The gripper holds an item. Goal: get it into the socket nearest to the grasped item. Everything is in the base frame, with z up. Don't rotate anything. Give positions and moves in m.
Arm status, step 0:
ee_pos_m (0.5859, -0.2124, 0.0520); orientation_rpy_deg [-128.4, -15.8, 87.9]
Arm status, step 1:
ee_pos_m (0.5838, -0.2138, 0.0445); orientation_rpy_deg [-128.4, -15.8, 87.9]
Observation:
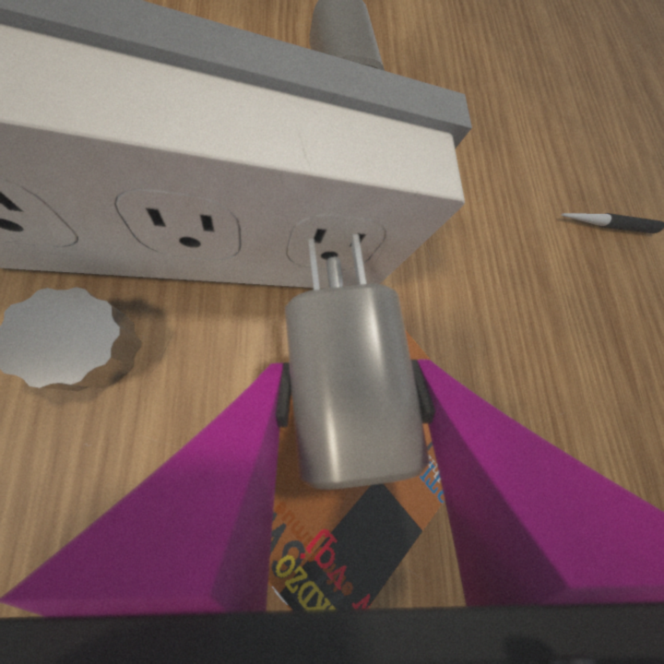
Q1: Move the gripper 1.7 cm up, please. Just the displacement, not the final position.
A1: (0.0000, 0.0000, 0.0170)
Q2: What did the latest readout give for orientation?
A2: [-128.4, -15.8, 87.9]
